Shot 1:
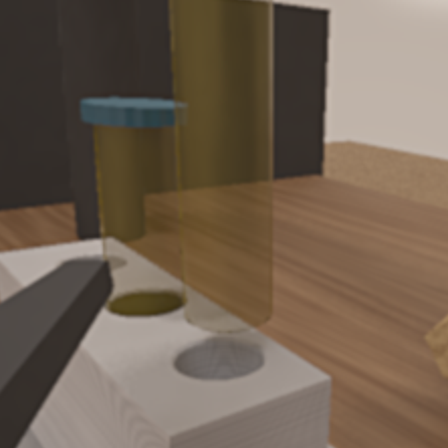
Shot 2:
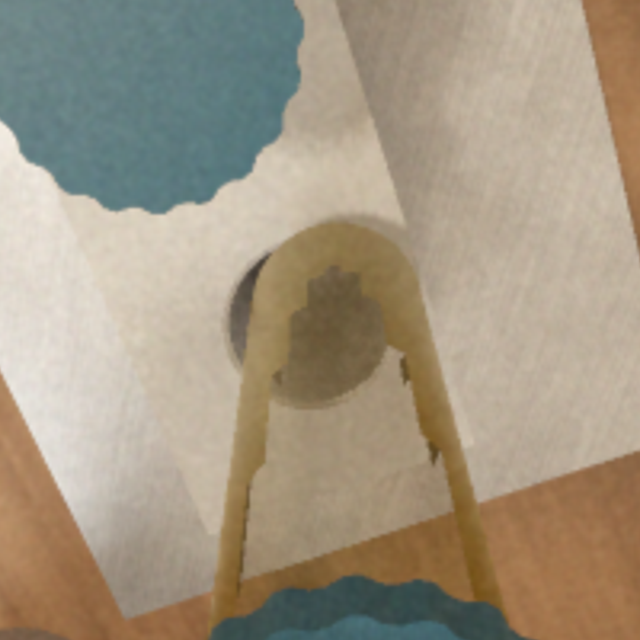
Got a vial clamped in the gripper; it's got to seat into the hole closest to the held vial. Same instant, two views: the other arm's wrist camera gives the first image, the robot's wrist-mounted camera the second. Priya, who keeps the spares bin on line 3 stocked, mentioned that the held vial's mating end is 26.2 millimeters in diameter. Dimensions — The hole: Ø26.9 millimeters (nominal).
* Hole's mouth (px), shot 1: (219, 357)
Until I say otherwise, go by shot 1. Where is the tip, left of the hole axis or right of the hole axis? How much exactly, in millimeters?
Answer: Right, 2.9 mm
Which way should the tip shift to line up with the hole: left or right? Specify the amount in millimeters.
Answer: Left, 2.9 mm
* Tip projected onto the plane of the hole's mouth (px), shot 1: (229, 347)
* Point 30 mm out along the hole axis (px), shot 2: (313, 388)
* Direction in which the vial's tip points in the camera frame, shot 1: [-0.05, 0.95, 0.32]
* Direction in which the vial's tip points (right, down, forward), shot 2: [0.03, -0.52, 0.86]
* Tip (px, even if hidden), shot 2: (336, 307)
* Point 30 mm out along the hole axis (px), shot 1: (218, 263)
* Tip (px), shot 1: (229, 316)
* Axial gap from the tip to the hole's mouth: 10.4 mm
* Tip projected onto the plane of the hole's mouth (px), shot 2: (334, 289)
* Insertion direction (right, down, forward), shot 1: [-0.06, 0.95, 0.32]
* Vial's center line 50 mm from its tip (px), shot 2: (343, 425)
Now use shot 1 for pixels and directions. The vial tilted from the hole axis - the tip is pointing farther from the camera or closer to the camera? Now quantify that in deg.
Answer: 0 deg
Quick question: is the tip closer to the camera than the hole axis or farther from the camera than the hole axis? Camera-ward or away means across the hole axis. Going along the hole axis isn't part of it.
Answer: Farther
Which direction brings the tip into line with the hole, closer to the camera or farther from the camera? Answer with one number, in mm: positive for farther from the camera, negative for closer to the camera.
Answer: -6.7
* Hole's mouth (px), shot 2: (310, 326)
